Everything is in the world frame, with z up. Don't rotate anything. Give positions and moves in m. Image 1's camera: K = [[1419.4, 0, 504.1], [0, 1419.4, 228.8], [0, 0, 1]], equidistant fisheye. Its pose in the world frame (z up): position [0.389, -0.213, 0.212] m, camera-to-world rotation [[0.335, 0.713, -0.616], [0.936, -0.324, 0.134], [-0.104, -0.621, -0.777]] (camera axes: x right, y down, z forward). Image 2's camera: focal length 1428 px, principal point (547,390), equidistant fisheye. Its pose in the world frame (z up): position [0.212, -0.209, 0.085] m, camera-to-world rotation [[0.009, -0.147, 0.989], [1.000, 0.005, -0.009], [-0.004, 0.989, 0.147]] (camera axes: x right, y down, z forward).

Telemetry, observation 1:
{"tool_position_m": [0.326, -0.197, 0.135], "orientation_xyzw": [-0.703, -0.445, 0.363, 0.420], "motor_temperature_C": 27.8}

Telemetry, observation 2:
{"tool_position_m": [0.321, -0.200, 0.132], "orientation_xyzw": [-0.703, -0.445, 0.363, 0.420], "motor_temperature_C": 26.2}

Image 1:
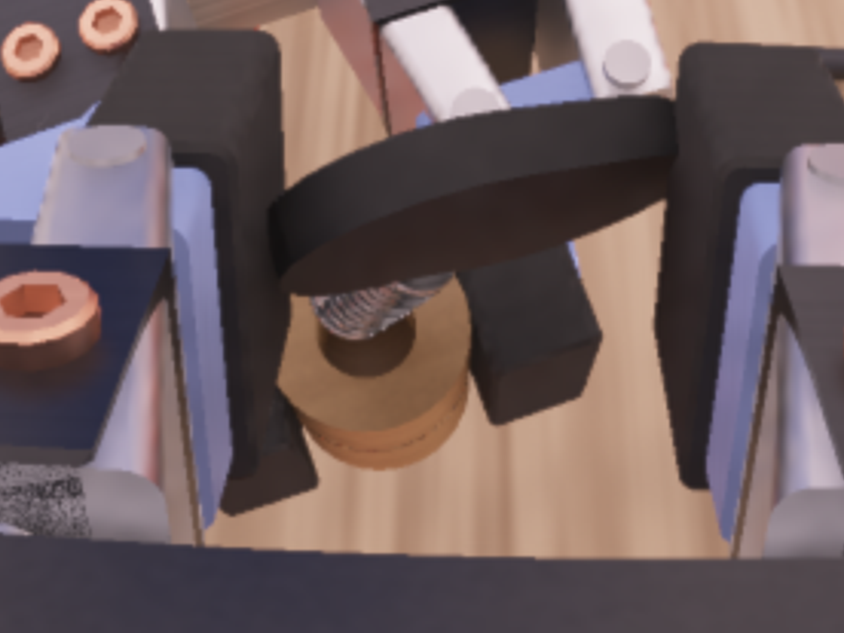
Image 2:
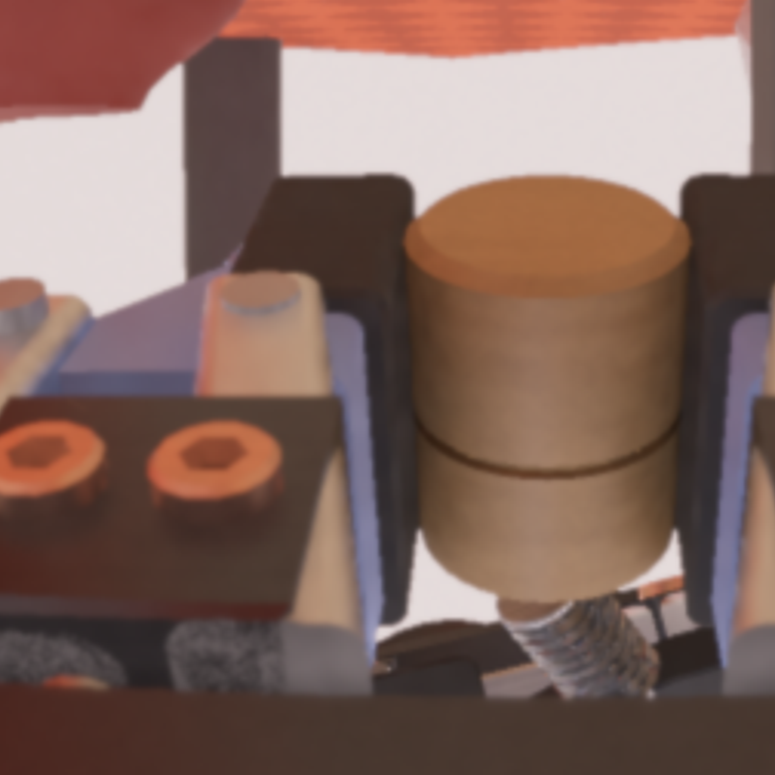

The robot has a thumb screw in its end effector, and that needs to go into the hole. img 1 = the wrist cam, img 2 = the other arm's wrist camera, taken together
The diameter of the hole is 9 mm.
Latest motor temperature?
26.2 C
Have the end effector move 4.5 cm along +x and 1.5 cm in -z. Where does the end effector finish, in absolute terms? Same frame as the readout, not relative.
[0.366, -0.200, 0.117]
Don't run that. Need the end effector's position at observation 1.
[0.326, -0.197, 0.135]
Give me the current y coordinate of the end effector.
-0.200
